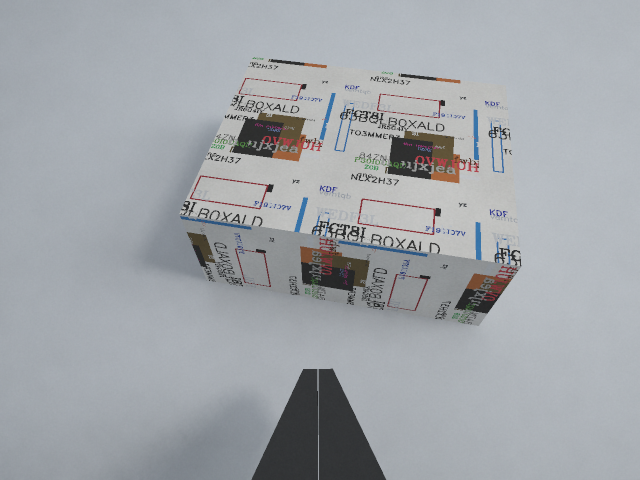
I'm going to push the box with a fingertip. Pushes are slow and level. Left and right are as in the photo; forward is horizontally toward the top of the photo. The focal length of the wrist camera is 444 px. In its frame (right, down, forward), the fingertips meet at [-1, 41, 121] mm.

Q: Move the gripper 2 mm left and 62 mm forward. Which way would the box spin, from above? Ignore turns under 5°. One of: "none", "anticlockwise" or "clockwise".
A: clockwise

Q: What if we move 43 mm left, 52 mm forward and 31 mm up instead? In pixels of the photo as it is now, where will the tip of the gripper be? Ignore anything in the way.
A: [167, 171]

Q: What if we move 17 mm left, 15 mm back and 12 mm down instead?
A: [255, 459]

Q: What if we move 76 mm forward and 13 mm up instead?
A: [318, 159]
